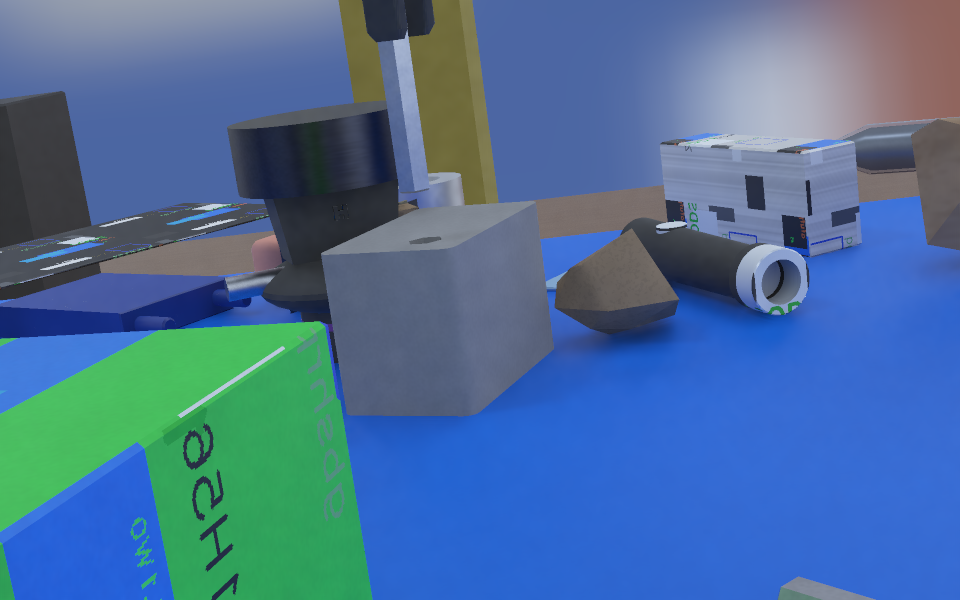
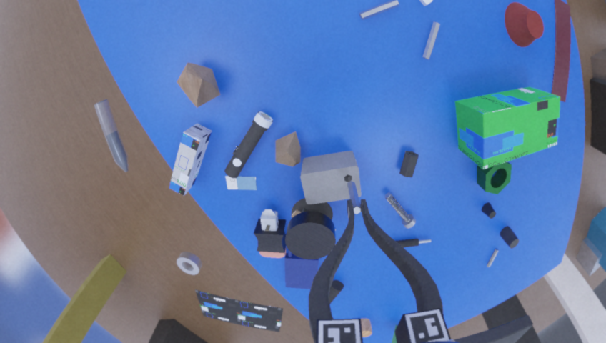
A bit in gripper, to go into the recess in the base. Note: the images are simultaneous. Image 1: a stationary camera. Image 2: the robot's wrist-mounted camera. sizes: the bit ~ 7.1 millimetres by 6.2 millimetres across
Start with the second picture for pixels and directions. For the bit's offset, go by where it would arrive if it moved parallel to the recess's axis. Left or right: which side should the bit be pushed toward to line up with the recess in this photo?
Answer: left
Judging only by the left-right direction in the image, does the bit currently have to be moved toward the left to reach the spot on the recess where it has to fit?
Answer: Yes
